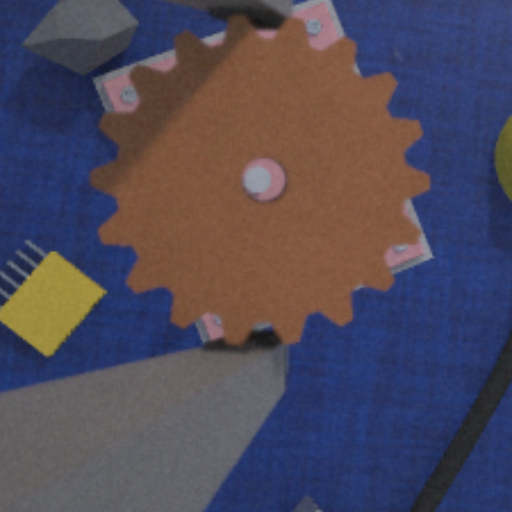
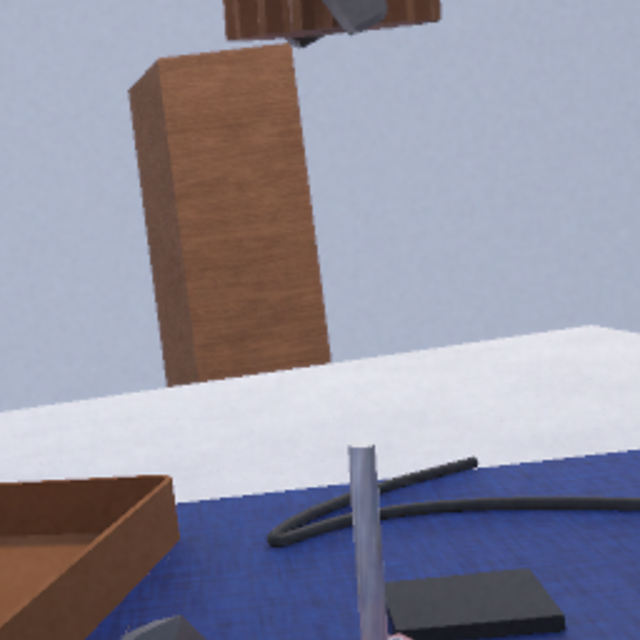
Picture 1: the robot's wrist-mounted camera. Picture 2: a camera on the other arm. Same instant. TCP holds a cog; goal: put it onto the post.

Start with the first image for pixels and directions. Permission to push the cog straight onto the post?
Yes. It's lined up and straight, so guide it straight on.
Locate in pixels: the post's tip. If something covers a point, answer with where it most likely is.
[257, 179]
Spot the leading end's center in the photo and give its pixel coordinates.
[263, 179]
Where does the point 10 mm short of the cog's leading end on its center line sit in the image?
[264, 180]
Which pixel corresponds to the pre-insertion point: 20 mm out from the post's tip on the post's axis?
[258, 179]
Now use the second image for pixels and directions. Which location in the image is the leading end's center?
[331, 31]
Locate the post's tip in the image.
[361, 443]
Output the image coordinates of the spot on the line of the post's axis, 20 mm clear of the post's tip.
[354, 348]
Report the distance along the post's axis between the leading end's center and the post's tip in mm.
84.5 mm
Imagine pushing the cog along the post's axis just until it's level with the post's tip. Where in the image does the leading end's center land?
[361, 443]
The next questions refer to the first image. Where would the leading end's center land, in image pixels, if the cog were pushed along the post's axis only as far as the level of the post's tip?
[257, 179]
